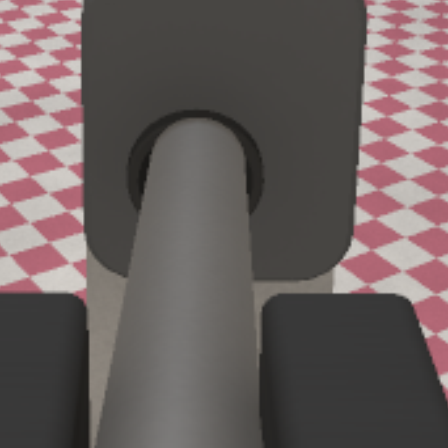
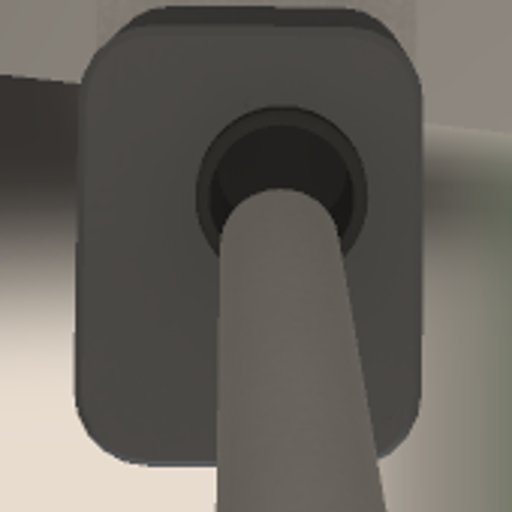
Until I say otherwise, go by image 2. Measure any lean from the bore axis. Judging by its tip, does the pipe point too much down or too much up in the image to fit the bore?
up
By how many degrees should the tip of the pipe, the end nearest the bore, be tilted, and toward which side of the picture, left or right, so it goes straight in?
2° to the right
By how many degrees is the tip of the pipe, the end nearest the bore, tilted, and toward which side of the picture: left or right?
2° to the left
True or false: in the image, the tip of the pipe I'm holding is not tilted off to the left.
False
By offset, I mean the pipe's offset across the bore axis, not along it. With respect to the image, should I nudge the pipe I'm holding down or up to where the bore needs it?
up
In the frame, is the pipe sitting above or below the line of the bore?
Below
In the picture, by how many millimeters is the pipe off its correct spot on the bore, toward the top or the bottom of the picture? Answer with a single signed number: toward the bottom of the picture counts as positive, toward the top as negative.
+4 mm
